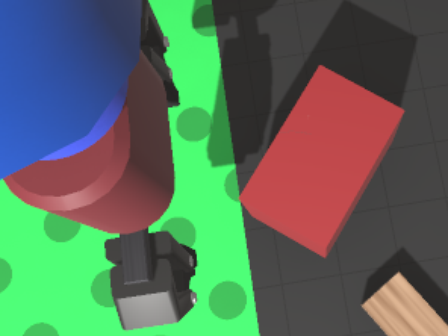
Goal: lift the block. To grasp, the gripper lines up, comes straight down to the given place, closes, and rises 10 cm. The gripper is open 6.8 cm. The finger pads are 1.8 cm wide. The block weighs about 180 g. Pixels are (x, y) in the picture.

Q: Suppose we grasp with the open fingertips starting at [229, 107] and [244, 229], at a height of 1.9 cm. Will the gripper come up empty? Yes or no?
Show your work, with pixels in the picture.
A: Way in: clear.
The fingers overlap it by 3.5 cm from their tips.
They only catch its edge, so the first finger pushes it aside.
Answer: Yes
